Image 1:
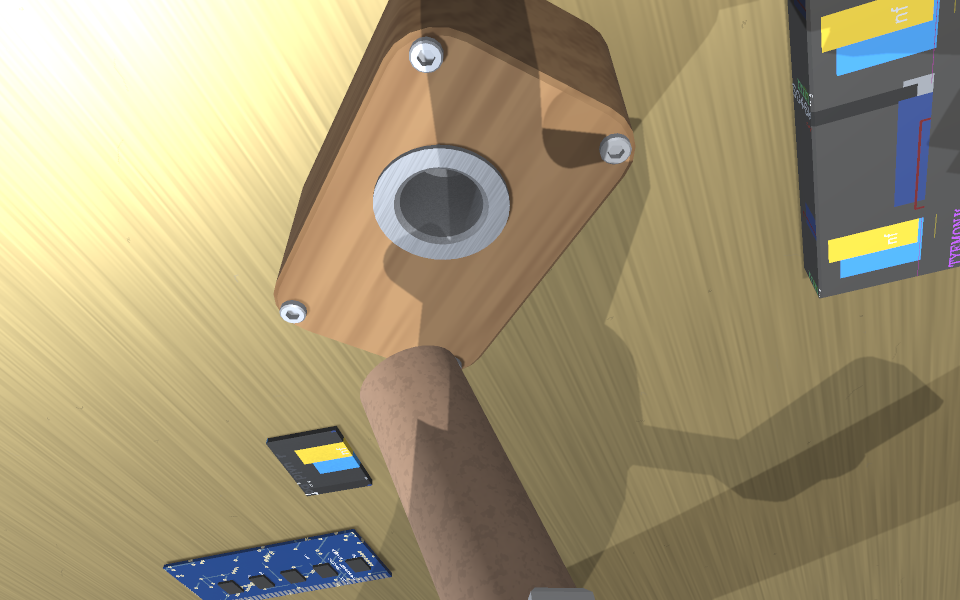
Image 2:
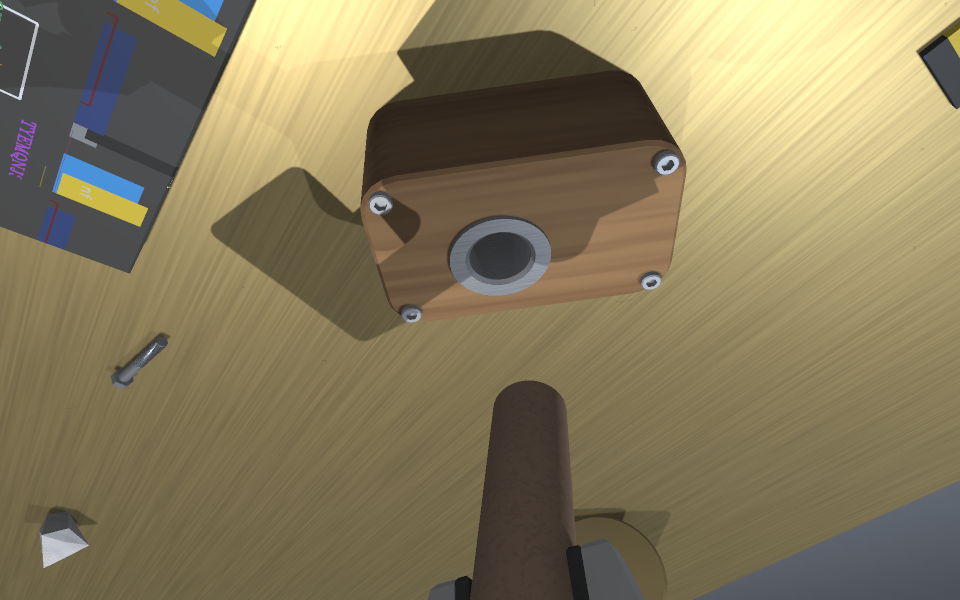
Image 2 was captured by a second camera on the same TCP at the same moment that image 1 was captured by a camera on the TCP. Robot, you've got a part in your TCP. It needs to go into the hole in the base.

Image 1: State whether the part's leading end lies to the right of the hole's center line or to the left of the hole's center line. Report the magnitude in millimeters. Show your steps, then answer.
Tip at (409, 381), hole at (441, 207)
Gap along the axis ≈ 42.3 mm
Pushed straight in, it lands at (423, 204)
Its miss has a component of 17.8 px to the left
Scale that way ≈ 5.51 px/mm
Offset = 17.8 / 5.51 = 3.2 mm
Answer: 3.2 mm left

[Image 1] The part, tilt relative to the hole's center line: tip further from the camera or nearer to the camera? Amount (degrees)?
2° nearer

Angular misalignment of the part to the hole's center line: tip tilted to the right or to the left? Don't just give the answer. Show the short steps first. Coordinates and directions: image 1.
Tip at (409, 381)
30 mm back along its center line: (497, 572)
If it were straight, that would be at (393, 585)
The difference has a component of 103.9 px to the right
At about 8.73 px/mm, that's 103.9 / 8.73 = 11.9 mm
Its tail end leans asin(11.9 / 30) = 23° that way, so its tip points to the left
Answer: left

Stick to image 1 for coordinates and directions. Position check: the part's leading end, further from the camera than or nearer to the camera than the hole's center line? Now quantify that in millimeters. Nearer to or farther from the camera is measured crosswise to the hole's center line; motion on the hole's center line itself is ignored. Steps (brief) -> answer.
Image 1: tip at (409, 381), hole at (441, 207)
Image 2: tip at (529, 411), hole at (500, 259)
Let g be the gap along the axis, d the offset away from image 1's camera, and s the offset to the right in image 1
s ≈ -3.2 mm
In image 1 it looks 24.6 mm out along the axis: 0.59 g + 0.81 d + 0.02 s = 24.6
In image 2 it looks 30.8 mm out along the axis: 0.67 g - 0.26 d - 0.69 s = 30.8
Solving: g = 42.5 mm, d = -0.5 mm
Answer: 0.5 mm nearer
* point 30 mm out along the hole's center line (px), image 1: (435, 323)
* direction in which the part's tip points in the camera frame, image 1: [-0.40, -0.67, 0.62]
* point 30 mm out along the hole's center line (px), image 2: (516, 354)
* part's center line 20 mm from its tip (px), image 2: (528, 480)
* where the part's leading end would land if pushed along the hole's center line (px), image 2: (505, 268)
